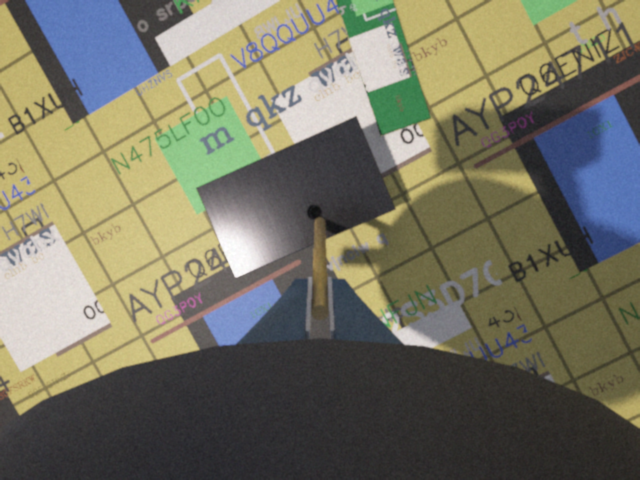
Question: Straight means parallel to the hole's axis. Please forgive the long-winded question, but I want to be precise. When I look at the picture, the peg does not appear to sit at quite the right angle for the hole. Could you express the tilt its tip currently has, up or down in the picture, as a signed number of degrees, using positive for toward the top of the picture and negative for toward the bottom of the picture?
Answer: +18°
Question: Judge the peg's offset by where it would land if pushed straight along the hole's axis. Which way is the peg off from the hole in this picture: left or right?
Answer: right
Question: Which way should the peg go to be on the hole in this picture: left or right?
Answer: left
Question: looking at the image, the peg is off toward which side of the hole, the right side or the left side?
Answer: the right side
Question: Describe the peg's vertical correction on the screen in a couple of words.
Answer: Move it up
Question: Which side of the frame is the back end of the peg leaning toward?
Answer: Right
